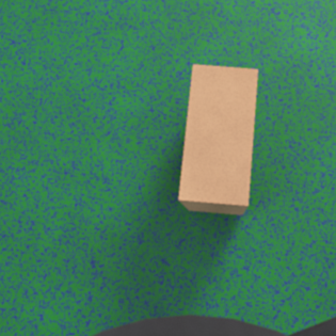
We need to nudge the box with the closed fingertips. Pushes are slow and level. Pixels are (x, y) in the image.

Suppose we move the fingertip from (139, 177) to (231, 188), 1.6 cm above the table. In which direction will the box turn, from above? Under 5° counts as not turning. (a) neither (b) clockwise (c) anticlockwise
c
